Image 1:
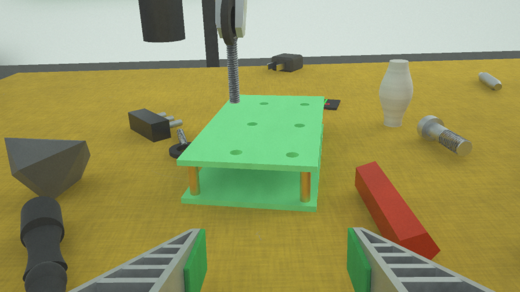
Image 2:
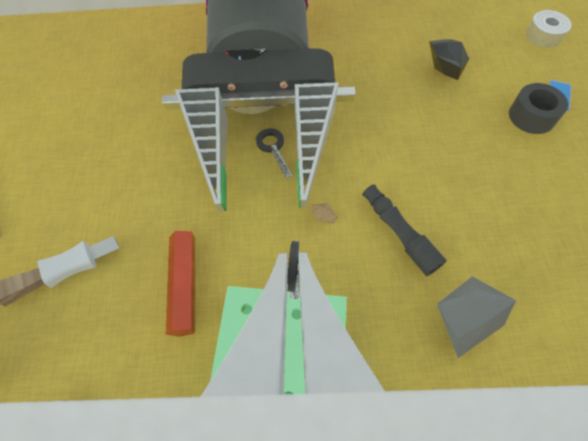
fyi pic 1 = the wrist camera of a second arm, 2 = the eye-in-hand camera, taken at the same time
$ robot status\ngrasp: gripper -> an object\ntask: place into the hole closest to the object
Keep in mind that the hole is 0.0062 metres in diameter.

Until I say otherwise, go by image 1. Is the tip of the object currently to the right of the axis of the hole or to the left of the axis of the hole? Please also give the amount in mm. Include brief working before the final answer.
Lower end at (234, 102), hole at (236, 152)
Gap along the axis ≈ 25.2 mm
Pushed straight in, it lands at (237, 153)
Its miss has a component of 1.3 px to the right
Scale that way ≈ 2.11 px/mm
Offset = 1.3 / 2.11 = 0.6 mm
Final answer: Right, 0.6 mm

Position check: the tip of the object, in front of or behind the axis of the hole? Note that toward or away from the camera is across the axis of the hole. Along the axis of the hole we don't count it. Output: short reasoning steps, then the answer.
Image 1: lower end at (234, 102), hole at (236, 152)
Image 2: lower end at (294, 295), hole at (297, 313)
Let g be the gap along the axis, d the offset away from image 1's camera, and s the offset to the right in image 1
s ≈ 0.6 mm
In image 1 it looks 22.5 mm out along the axis: 0.92 g + 0.39 d = 22.5
In image 2 it looks 8.7 mm out along the axis: 0.28 g - 0.95 d - 0.11 s = 8.7
Solving: g = 25.2 mm, d = -1.8 mm
Final answer: In front

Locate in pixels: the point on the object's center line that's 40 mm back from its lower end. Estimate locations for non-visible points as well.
(229, 8)

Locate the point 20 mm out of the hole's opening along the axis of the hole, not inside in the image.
(233, 112)

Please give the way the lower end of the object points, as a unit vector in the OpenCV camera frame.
[0.03, 0.92, 0.38]

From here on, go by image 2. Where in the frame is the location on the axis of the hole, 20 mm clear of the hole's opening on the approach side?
(296, 302)

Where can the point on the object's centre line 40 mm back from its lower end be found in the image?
(293, 261)

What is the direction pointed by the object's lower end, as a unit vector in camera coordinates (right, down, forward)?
[0.02, 0.48, 0.87]

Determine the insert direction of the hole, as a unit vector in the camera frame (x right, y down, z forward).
[0.02, 0.48, 0.88]

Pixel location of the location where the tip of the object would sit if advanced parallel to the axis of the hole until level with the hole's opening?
(295, 310)
